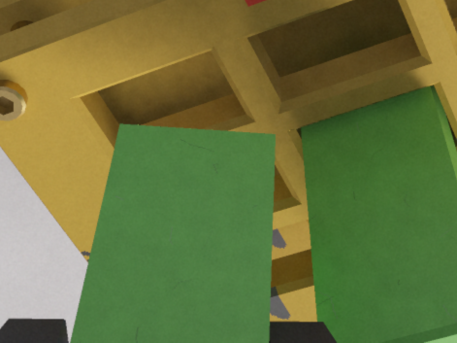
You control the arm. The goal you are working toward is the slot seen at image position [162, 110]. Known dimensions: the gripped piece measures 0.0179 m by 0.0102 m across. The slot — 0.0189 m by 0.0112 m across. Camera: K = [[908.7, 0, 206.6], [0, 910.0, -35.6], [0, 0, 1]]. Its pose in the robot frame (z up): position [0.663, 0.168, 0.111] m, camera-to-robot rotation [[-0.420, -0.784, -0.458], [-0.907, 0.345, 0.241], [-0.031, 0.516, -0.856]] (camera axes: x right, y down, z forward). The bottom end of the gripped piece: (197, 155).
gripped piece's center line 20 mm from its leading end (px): (179, 304)
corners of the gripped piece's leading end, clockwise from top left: (127, 124), (269, 133), (266, 186), (130, 176)
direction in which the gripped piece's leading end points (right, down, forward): [0.09, -0.57, 0.82]
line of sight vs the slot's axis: 40 deg

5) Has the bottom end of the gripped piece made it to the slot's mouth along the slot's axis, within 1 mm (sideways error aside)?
no
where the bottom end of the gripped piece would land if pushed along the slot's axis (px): (201, 94)

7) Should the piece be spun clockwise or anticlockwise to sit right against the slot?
anticlockwise

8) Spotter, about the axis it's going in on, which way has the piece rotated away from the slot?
Clockwise

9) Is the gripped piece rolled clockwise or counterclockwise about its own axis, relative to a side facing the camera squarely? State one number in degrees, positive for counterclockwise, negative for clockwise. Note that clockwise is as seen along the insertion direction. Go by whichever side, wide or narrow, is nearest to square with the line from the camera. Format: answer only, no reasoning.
5

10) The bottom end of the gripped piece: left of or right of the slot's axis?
right

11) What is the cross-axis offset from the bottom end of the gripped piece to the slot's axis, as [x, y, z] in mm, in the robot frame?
[-0.3, 5.7, 0.0]

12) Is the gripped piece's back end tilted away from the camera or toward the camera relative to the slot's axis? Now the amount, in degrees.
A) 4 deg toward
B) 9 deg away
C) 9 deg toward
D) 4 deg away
D

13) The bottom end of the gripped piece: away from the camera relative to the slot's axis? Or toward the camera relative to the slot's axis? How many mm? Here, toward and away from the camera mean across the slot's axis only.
toward, 3.1 mm

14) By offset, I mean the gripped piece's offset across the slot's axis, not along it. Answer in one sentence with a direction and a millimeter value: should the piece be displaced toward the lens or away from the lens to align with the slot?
It should be displaced 3.1 mm away from the lens.

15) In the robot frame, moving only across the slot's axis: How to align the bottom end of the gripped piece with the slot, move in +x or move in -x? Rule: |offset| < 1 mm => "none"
none

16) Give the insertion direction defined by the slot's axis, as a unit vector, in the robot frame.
[0.00, 0.00, -1.00]

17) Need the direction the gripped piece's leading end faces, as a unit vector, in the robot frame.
[0.04, -0.08, -1.00]
